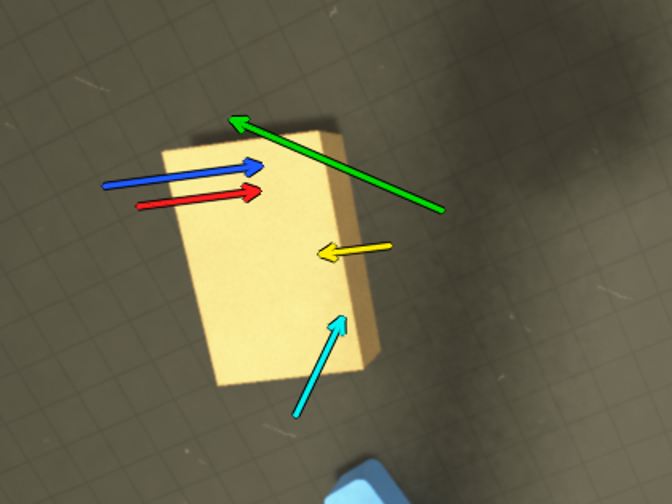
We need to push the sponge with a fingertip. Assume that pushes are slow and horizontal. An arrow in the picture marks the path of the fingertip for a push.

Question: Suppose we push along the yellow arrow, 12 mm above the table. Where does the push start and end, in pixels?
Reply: From [389, 245] to [321, 254]

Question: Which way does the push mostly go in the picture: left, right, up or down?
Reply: left

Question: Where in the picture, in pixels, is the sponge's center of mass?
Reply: [280, 259]

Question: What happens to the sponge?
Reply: It slides along with almost no turn.
